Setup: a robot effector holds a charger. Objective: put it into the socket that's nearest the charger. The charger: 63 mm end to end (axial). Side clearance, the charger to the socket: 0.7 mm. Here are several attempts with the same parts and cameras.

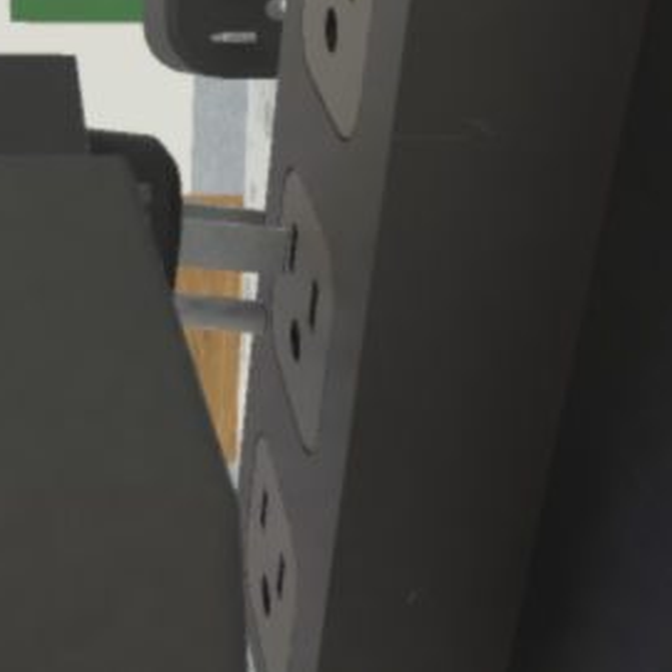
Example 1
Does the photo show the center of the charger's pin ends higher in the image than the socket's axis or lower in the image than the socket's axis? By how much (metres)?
0.004 m higher
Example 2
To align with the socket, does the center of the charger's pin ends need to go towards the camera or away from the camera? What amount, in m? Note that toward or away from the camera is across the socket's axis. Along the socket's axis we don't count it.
0.005 m towards
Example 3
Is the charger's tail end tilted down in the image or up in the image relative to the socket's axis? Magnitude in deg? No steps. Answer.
5.7° up

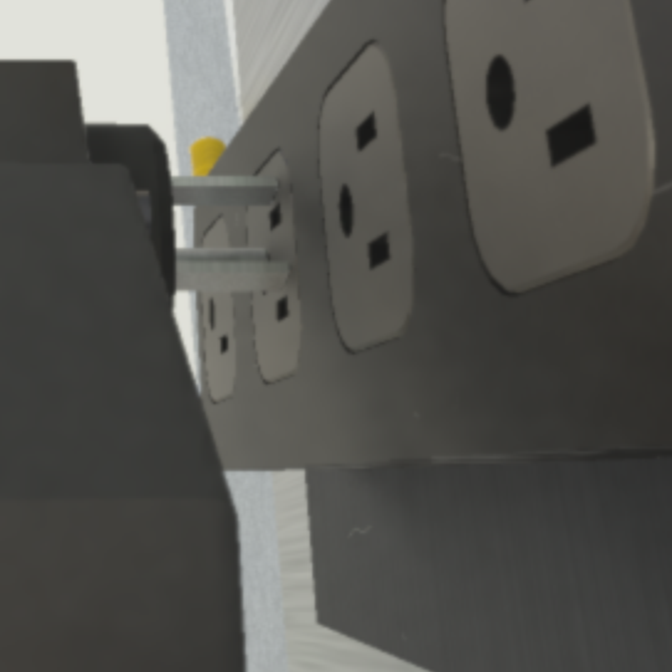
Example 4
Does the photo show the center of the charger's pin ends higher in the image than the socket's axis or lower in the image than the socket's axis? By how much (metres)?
0.003 m higher
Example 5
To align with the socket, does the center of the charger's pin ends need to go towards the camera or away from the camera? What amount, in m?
0.004 m away
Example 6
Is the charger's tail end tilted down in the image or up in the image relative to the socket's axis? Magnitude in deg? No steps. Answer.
0.0°

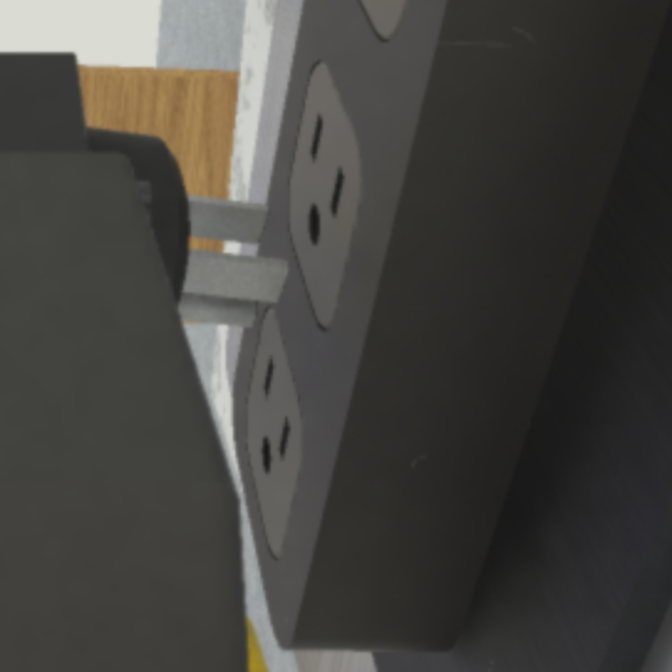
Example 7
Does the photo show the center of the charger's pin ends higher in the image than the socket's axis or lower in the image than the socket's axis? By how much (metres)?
0.013 m lower
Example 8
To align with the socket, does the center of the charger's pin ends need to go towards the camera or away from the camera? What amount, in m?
0.004 m towards
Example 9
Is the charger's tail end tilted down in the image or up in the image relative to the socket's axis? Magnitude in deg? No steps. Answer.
5.1° up

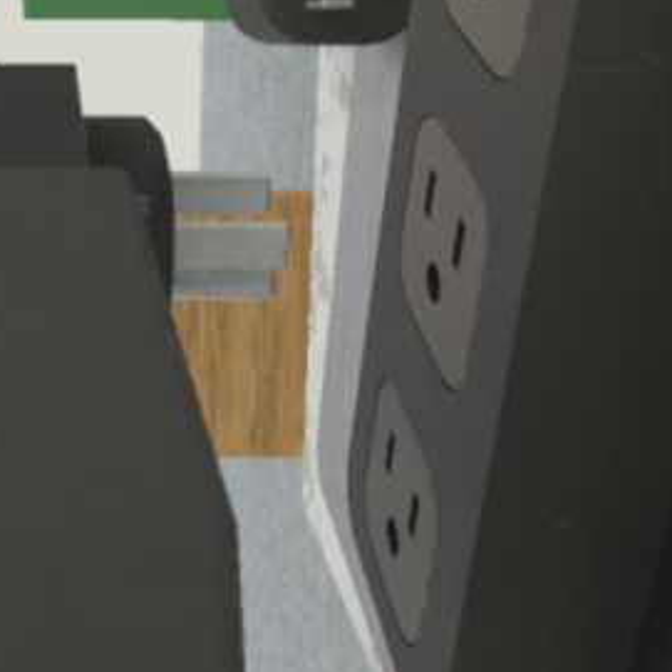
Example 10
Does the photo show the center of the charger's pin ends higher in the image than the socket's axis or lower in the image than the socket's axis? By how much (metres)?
0.000 m
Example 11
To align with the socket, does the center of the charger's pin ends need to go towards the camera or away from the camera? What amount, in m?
0.000 m
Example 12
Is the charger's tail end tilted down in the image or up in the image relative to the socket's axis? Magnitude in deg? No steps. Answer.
0.0°

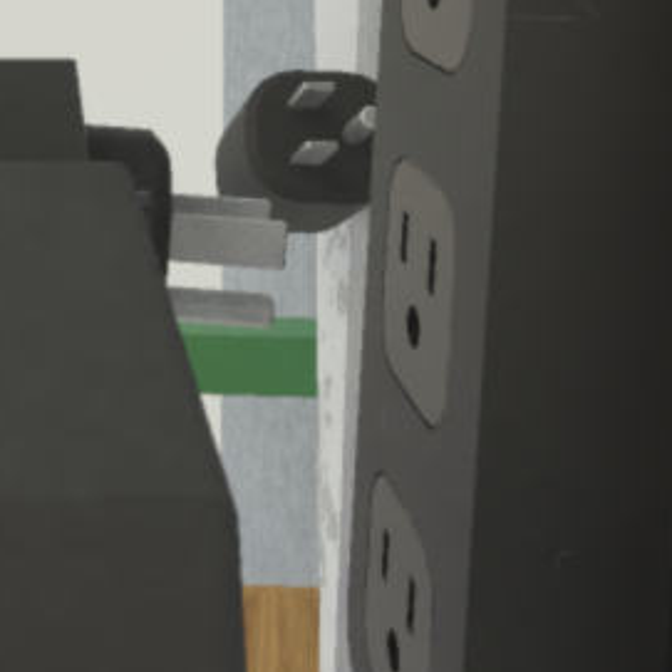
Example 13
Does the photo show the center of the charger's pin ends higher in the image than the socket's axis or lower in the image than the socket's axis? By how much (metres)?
0.002 m higher
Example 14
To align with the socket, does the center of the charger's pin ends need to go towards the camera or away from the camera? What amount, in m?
0.001 m away
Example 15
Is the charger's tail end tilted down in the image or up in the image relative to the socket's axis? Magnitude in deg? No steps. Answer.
2.6° up
